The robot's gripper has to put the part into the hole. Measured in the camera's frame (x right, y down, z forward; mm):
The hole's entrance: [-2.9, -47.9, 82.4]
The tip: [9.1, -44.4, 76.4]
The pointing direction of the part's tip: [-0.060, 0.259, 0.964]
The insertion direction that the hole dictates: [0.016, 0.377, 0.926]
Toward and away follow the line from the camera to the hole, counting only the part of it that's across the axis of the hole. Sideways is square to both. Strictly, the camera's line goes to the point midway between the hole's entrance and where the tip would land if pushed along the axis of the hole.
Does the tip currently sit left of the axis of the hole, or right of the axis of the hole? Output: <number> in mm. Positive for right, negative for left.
+12.2
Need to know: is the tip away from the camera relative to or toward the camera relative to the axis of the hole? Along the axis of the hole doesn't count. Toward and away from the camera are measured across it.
toward
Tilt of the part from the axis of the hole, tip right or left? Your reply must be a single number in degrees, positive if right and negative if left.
-5
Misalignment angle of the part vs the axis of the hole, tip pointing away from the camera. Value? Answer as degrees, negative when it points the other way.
+7
